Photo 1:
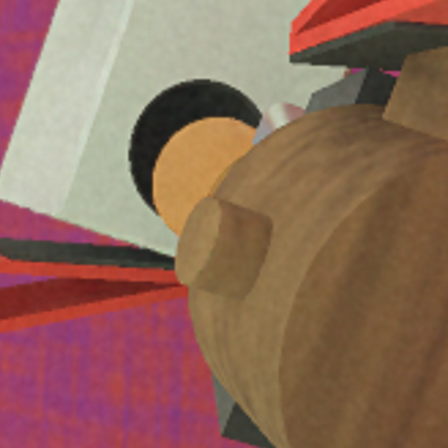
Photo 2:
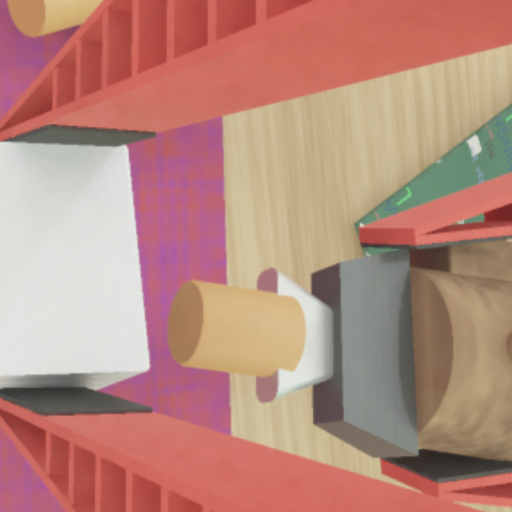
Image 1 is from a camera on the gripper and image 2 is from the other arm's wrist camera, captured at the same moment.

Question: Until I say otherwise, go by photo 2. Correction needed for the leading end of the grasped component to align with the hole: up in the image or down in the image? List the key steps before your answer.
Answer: Tip at [184, 322], hole at [115, 307]
Gap along the axis ≈ 11.6 mm
Pushed straight in, it lands at [119, 323]
Its miss has a component of 16.7 px down in the image
Scale that way ≈ 5.9 px/mm
Offset = 16.7 / 5.9 = 2.8 mm
So: up
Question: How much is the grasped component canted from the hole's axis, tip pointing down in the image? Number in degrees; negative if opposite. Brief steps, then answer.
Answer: Tip at [184, 322]
50 mm back along its center line: [439, 360]
If it were straight, that would be at [449, 315]
The difference has a component of 44.4 px down in the image
At about 5.59 px/mm, that's 44.4 / 5.59 = 7.9 mm
Its tail end leans asin(7.9 / 50) = 9° that way, so its tip points up in the image
So: -9
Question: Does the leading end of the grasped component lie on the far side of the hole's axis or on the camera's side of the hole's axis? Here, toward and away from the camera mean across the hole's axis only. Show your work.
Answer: Photo 2: tip at [184, 322], hole at [115, 307]
Photo 1: tip at [213, 180], hole at [201, 154]
Let g be the gap along the axis, d the offset away from photo 2's camera, and s the offset downward in photo 2
s ≈ 2.8 mm
In photo 2 it looks 11.6 mm out along the axis: 0.95 g - 0.31 d = 11.6
In photo 1 it looks 1.6 mm out along the axis: 0.3 g + 0.95 d - 0.05 s = 1.6
Solving: g = 11.6 mm, d = -1.8 mm
So: camera's side
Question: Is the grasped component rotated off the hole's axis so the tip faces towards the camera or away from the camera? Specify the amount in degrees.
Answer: 3° towards
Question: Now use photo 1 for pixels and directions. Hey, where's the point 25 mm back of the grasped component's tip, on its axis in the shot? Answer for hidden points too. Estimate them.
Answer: [292, 232]
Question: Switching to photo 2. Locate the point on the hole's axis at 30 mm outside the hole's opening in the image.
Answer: [279, 303]
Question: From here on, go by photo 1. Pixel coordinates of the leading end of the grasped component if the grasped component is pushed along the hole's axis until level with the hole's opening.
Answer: [183, 175]
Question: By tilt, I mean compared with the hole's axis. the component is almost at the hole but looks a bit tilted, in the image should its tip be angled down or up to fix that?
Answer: its tip should be angled down.
